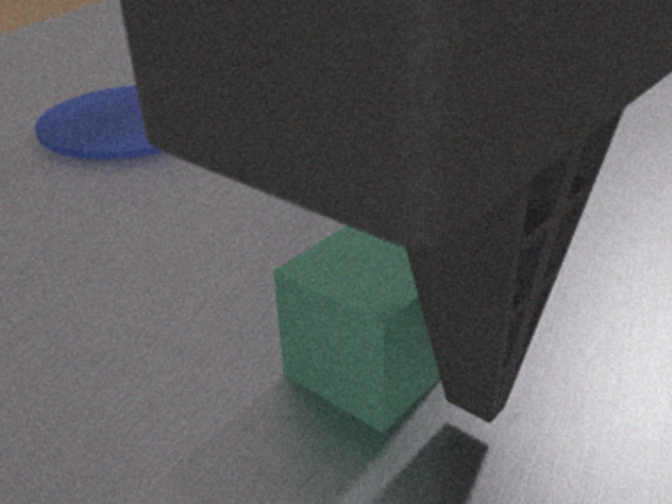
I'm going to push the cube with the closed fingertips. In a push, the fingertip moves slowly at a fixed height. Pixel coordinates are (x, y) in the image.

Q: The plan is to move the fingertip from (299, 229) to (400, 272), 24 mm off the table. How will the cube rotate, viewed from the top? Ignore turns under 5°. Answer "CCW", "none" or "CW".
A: CW
